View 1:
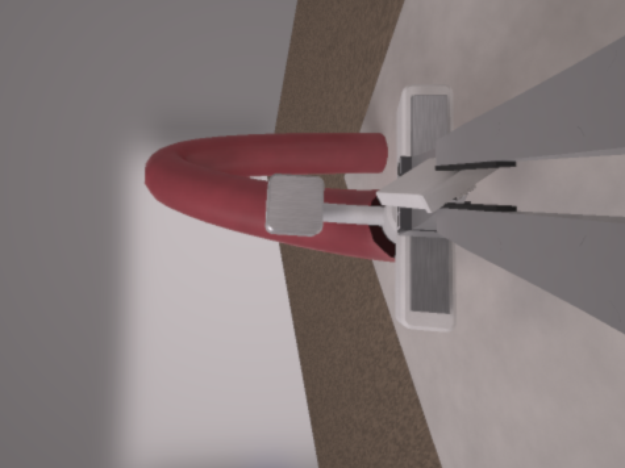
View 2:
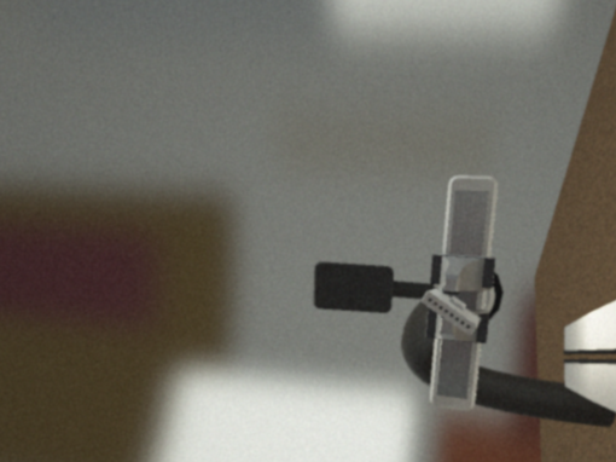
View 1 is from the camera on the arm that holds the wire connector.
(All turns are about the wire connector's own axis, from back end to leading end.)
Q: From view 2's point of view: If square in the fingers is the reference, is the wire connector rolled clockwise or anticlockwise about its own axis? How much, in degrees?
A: 30.0 degrees clockwise
